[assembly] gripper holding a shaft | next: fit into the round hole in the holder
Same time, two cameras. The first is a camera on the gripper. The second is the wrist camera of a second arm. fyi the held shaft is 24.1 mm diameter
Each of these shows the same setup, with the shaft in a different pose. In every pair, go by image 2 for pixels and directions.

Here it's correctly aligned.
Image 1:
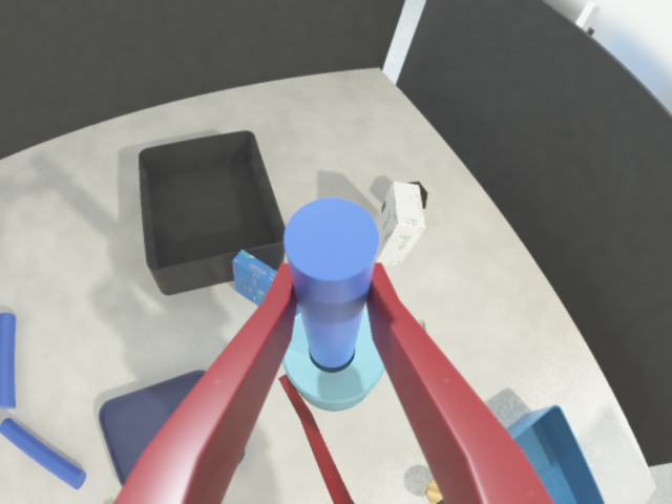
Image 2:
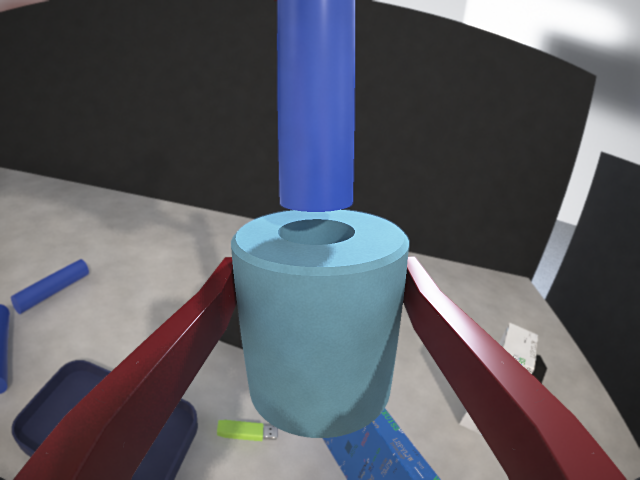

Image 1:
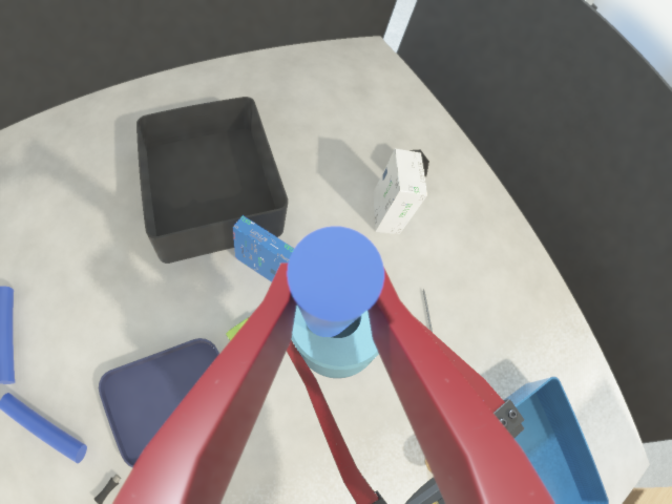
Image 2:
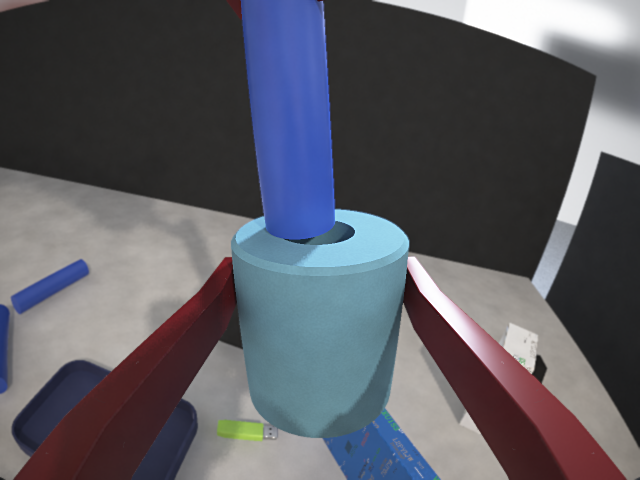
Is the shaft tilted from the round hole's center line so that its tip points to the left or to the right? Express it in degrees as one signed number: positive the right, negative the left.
3.7

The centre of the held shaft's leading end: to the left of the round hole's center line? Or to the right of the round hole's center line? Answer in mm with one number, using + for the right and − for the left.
-5.5

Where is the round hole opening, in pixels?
(316, 230)

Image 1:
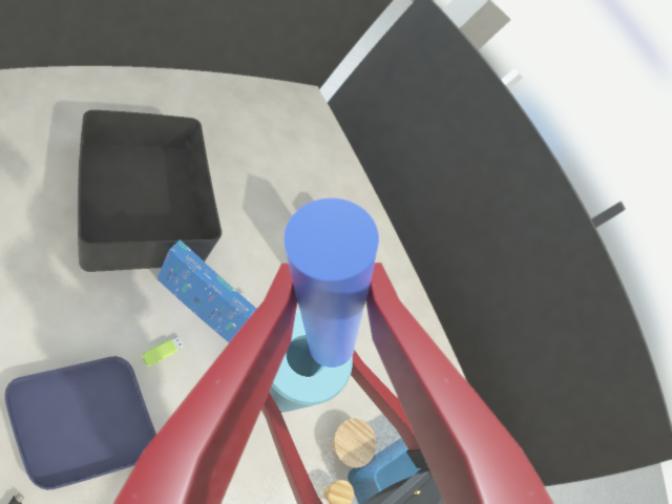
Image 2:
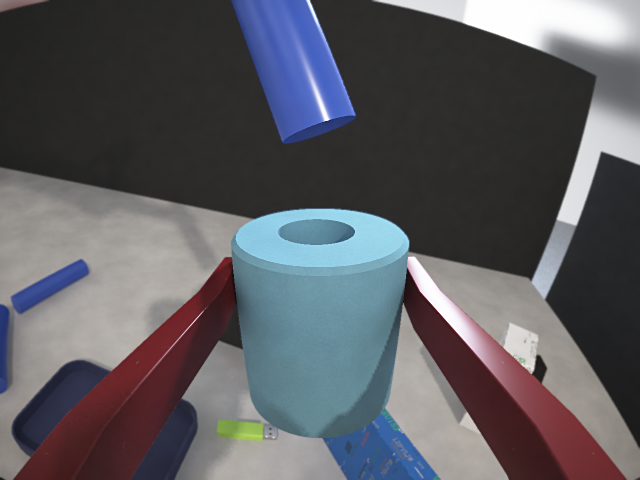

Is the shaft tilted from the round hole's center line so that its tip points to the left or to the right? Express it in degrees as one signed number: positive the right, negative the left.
19.6

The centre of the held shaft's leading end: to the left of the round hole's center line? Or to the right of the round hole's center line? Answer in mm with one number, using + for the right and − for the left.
1.0

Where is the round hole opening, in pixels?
(316, 230)

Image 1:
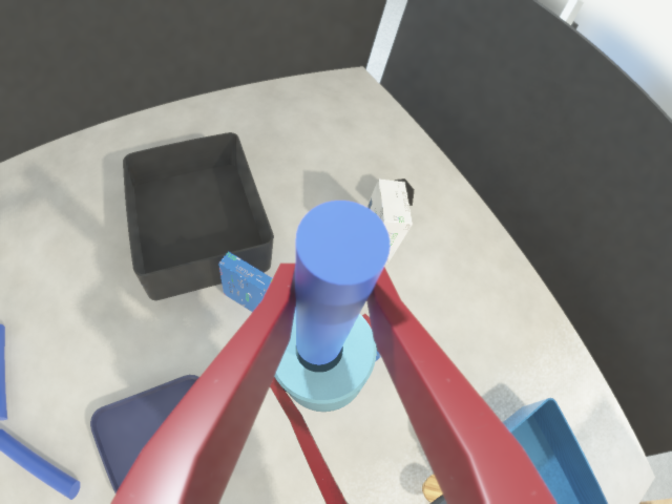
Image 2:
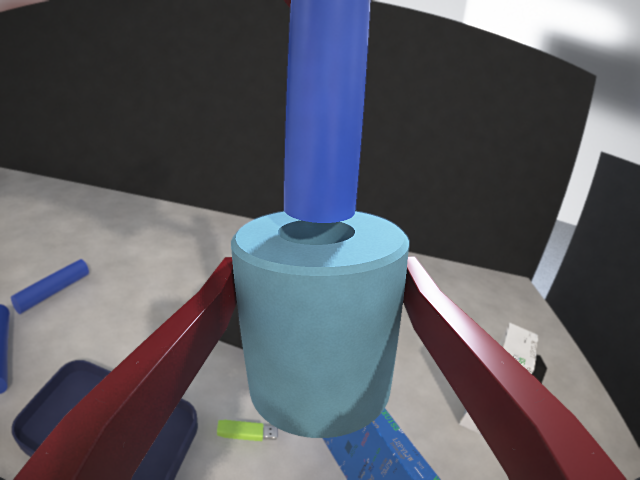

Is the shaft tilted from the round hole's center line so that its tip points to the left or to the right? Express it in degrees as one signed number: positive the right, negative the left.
-2.8

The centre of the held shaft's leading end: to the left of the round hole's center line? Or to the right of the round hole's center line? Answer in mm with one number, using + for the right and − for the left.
1.0

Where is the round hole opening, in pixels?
(316, 230)
